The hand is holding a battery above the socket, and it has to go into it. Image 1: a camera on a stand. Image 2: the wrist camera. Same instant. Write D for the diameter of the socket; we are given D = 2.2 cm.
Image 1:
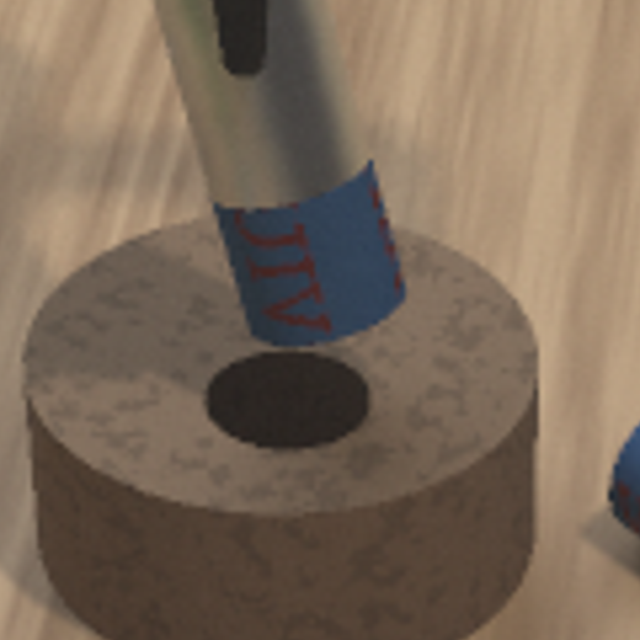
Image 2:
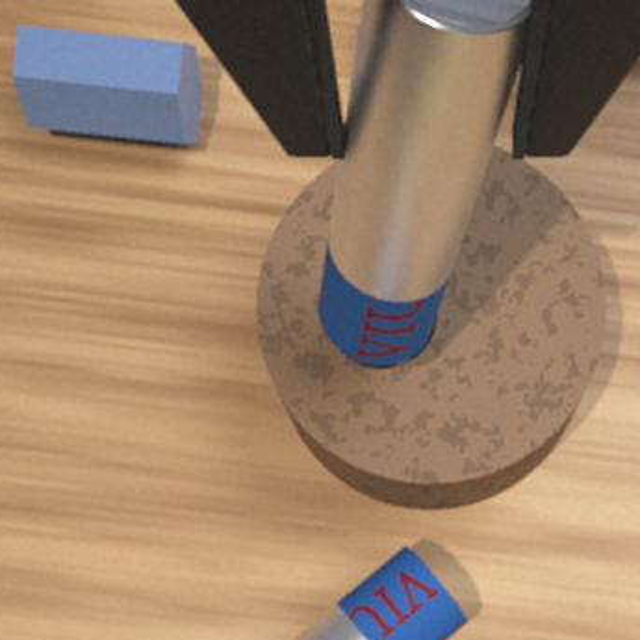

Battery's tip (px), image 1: (328, 311)
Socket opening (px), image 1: (287, 399)
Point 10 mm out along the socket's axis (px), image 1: (285, 335)
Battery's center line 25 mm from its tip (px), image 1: (277, 129)
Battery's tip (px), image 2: (375, 314)
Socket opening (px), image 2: (381, 313)
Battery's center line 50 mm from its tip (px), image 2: (428, 94)
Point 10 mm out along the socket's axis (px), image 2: (378, 292)
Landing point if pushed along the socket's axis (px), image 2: (379, 341)
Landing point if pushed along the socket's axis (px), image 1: (330, 401)
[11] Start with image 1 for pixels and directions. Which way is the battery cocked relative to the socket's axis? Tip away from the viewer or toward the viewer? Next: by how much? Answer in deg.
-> Toward, 12 deg
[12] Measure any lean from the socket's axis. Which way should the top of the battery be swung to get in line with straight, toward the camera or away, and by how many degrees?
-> Toward the camera, 12°
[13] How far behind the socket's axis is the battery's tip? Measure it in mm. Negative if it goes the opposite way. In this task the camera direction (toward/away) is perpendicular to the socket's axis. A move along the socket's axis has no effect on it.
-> -0.5
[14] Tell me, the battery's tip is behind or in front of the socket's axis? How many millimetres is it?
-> In front, 0.5 mm
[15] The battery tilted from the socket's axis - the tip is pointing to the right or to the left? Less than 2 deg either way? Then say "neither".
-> Right
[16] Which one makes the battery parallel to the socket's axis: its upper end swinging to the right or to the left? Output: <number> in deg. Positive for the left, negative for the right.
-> -13
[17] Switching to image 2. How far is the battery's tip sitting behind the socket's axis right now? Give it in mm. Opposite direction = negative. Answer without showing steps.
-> -5.5
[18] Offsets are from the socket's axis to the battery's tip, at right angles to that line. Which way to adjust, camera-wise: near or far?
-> Far.
